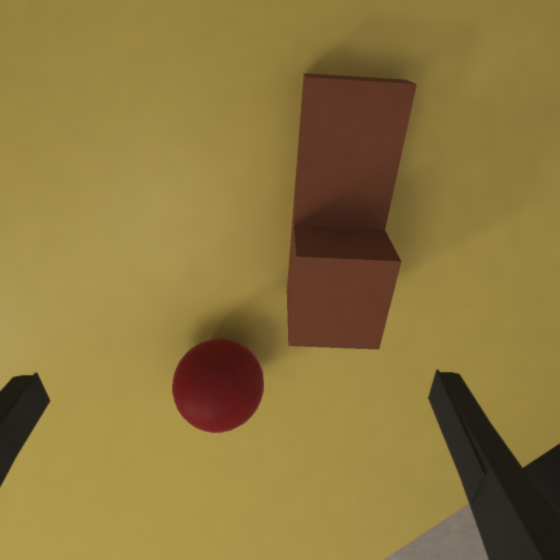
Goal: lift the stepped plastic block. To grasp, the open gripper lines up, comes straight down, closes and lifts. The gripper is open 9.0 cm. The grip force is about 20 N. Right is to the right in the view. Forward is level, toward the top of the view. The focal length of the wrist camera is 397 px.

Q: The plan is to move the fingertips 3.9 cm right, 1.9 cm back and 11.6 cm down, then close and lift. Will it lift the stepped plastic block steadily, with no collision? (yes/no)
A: yes

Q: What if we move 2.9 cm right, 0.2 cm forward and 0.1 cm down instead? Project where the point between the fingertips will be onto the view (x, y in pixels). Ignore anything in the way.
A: (362, 376)

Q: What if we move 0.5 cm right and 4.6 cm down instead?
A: (266, 278)
